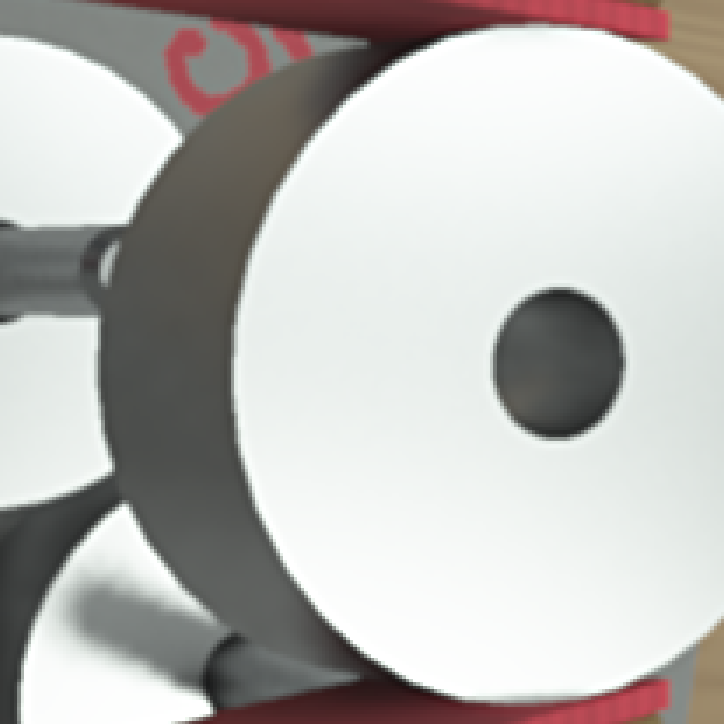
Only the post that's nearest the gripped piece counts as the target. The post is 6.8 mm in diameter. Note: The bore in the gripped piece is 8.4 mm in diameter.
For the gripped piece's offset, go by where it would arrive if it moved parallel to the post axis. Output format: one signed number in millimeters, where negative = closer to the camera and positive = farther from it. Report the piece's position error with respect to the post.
-1.6
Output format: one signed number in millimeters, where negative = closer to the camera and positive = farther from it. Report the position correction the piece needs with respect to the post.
1.6
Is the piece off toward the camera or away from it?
toward
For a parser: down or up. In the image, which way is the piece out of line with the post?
down
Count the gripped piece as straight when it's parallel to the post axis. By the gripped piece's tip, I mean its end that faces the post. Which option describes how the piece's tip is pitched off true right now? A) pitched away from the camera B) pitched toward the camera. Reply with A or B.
B
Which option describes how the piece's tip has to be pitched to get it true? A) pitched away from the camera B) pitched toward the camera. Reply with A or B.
A
